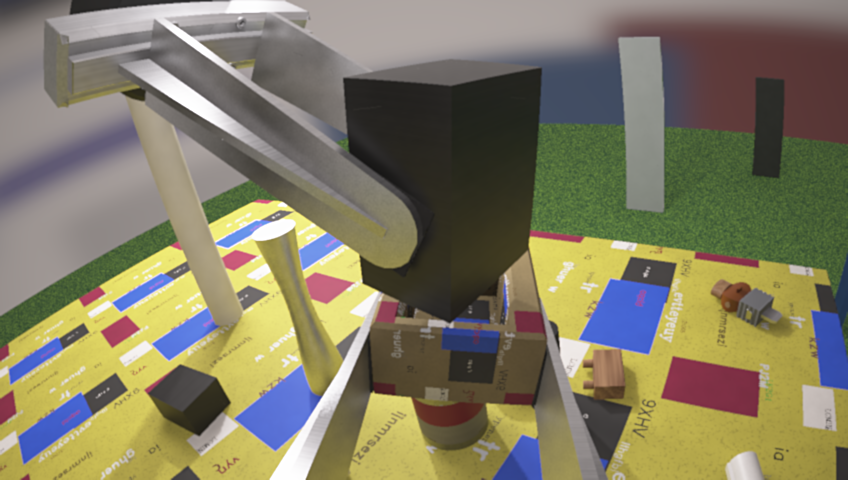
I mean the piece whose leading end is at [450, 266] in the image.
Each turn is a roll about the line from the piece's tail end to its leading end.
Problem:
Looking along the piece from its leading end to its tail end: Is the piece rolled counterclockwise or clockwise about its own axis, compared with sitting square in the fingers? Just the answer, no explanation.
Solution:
Counterclockwise
